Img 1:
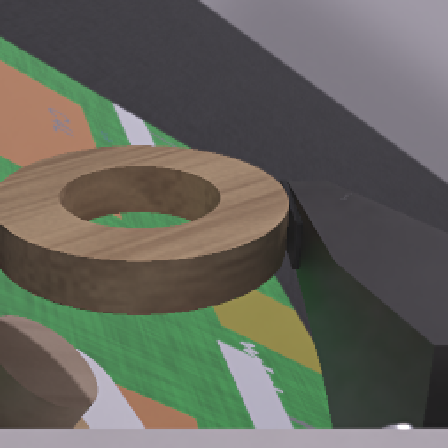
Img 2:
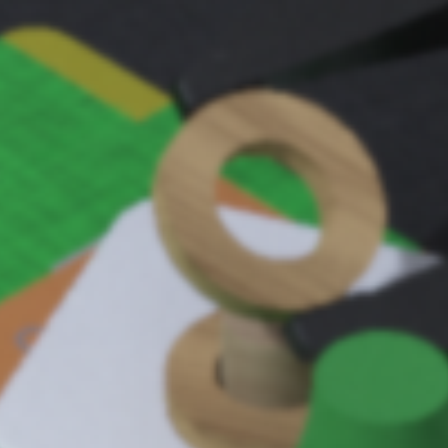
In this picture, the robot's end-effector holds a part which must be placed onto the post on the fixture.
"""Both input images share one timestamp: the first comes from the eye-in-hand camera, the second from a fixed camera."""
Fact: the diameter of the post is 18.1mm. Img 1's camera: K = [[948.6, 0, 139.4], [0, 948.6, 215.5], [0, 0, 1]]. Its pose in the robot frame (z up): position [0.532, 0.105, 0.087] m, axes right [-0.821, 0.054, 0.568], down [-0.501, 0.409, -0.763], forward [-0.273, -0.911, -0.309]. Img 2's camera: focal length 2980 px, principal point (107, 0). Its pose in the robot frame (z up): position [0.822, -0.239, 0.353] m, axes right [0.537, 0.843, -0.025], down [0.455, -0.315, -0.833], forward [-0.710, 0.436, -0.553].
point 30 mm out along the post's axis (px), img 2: (276, 174)
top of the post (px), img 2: (275, 313)

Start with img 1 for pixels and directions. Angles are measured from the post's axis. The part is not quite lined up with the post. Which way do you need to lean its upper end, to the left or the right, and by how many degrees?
To the right, 33°
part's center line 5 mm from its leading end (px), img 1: (139, 210)
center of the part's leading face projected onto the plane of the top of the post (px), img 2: (261, 312)

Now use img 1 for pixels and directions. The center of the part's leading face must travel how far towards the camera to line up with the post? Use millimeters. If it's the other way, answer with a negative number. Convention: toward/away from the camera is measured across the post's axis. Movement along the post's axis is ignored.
2.2

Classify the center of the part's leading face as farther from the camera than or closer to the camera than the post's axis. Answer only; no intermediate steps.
farther
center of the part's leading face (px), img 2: (261, 214)
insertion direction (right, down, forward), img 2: [0.03, 0.83, 0.55]
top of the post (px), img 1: (44, 360)
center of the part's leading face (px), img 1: (139, 244)
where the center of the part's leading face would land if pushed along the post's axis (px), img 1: (53, 358)
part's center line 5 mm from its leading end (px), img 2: (271, 203)
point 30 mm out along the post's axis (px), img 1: (168, 194)

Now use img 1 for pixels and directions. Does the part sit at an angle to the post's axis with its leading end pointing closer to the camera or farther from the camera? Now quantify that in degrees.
11° farther

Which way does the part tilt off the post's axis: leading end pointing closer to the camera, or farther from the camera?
farther

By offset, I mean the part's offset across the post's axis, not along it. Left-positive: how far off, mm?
-0.9 mm

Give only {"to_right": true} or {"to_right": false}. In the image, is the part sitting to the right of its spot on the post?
{"to_right": true}

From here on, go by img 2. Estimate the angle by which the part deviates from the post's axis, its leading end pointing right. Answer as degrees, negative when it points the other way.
-19
